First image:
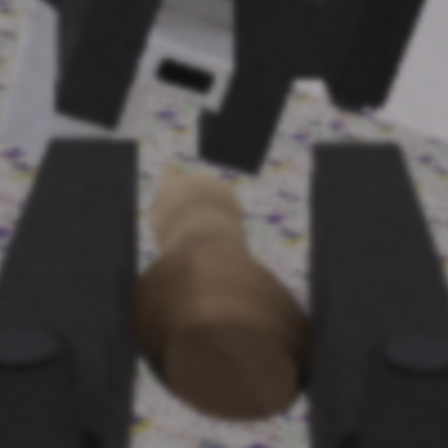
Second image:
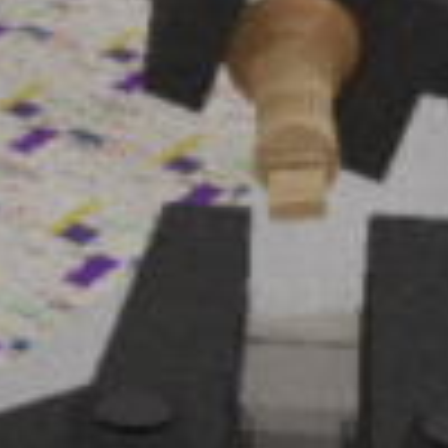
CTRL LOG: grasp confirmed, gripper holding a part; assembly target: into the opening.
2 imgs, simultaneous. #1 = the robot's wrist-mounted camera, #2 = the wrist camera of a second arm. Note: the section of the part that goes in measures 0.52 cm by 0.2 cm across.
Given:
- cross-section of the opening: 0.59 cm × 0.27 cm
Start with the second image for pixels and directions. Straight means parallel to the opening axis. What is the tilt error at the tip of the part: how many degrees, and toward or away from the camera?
5.9° away from the camera
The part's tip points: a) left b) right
b
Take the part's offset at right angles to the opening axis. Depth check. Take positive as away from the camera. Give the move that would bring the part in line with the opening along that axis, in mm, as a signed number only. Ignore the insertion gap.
-1
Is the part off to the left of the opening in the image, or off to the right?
It's off to the left.
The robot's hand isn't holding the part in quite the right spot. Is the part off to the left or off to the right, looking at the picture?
It's off to the left.
